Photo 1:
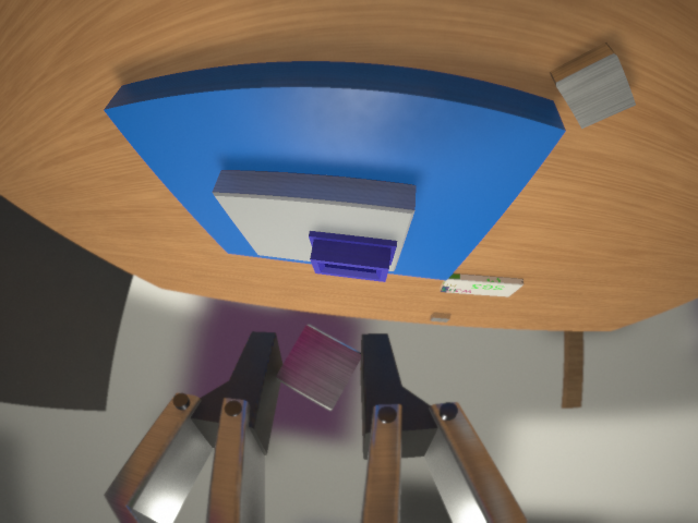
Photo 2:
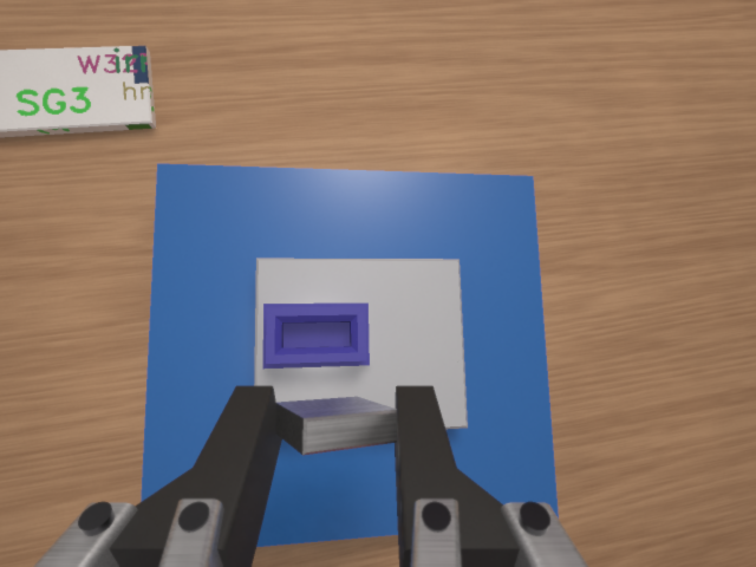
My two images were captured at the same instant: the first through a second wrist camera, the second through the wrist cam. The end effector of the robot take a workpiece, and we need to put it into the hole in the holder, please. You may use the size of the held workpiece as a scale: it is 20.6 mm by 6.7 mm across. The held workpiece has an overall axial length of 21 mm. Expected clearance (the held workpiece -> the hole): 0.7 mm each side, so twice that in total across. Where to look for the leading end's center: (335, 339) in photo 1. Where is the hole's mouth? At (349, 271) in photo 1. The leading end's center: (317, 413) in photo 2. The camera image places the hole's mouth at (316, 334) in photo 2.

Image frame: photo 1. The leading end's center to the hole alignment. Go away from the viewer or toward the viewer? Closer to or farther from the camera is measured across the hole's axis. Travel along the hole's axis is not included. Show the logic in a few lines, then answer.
Leading end at (335, 339), hole at (349, 271)
Gap along the axis ≈ 30.8 mm
Pushed straight in, it lands at (348, 253)
Its miss has a component of 17.1 px toward the viewer
Scale that way ≈ 0.89 px/mm
Offset = 17.1 / 0.89 = 19.2 mm
So: away
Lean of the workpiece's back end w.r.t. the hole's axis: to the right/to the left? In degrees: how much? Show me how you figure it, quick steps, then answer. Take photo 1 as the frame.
Leading end at (335, 339)
20 mm back along its center line: (305, 392)
If it were straight, that would be at (326, 399)
The difference has a component of 21.9 px to the left
At about 3.11 px/mm, that's 21.9 / 3.11 = 7.0 mm
Its back end leans asin(7.0 / 20) = 20° that way, so its leading end points to the right
So: 20° left
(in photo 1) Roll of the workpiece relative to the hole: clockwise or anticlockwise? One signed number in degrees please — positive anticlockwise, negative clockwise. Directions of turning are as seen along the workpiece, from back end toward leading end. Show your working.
Across its leading end, its midline runs from (309, 325) to (361, 353)
Matched to the hole, that would run from (310, 325) to (361, 353)
So it's rolled about 1° clockwise
So: -1
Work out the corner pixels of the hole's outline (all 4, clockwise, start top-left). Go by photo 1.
(322, 264), (376, 271), (375, 277), (324, 271)
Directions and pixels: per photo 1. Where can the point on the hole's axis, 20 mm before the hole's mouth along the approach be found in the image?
(342, 318)
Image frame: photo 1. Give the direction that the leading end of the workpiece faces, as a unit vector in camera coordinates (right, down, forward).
[0.48, -0.81, 0.33]
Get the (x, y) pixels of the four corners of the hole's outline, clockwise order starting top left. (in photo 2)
(281, 322), (351, 321), (351, 346), (281, 348)
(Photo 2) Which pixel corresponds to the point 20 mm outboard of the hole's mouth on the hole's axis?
(316, 333)
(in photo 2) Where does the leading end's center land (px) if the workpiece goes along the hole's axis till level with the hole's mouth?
(317, 396)
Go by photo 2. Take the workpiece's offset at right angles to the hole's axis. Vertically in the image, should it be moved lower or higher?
Higher
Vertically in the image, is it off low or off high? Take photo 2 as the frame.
Low
